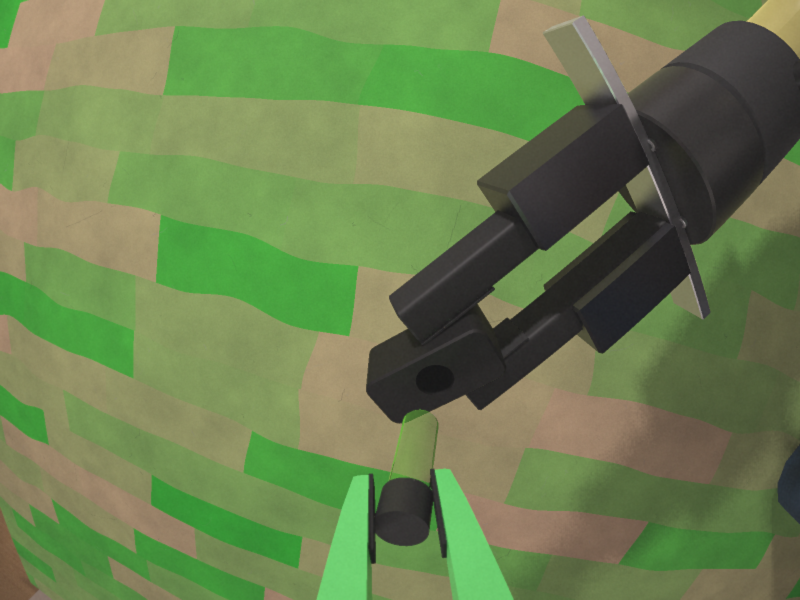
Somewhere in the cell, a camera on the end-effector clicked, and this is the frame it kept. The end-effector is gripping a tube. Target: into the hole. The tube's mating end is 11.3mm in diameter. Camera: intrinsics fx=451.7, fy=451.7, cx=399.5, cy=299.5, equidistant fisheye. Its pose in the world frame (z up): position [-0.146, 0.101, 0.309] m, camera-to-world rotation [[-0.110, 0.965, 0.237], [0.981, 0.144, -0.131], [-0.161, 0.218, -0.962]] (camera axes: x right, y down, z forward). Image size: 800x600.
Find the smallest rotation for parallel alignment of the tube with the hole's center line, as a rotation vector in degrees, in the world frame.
[-9, 6, 1]
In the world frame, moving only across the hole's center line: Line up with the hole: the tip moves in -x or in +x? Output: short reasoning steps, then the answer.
Move right ≈ 5.5 mm, along [-0.20, 0.97, -0.14]
Move away from the camera ≈ -7.5 mm, along [0.95, 0.16, -0.27]
x: 5.5 × -0.2 + -7.5 × 0.95 = -8.2 mm
So: -x
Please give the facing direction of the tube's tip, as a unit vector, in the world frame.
[-0.15, -0.03, -0.99]
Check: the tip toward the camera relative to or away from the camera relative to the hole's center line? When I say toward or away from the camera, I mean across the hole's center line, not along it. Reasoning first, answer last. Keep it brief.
Tip at (420, 422), hole at (435, 380)
Gap along the axis ≈ 11.3 mm
Pushed straight in, it lands at (419, 399)
Its miss has a component of 17.7 px away from the camera
Scale that way ≈ 2.35 px/mm
Offset = 17.7 / 2.35 = 7.5 mm
So: Away
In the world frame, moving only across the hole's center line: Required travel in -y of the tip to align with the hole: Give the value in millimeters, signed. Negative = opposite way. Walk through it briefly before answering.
Move right ≈ 5.5 mm, along [-0.20, 0.97, -0.14]
Move away from the camera ≈ -7.5 mm, along [0.95, 0.16, -0.27]
y: 5.5 × 0.97 + -7.5 × 0.16 = 4.1 mm
So: -4.1
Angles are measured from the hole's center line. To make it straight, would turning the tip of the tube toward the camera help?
Yes
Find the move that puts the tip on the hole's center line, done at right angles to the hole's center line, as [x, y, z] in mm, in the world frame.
[-8.3, 4.2, 1.3]
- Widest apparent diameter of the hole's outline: 39 px
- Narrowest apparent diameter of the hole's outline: 30 px
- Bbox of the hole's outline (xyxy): [415, 364, 454, 395]
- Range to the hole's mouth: 14.6 cm
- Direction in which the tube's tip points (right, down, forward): [0.15, -0.37, 0.92]
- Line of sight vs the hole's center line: 38°
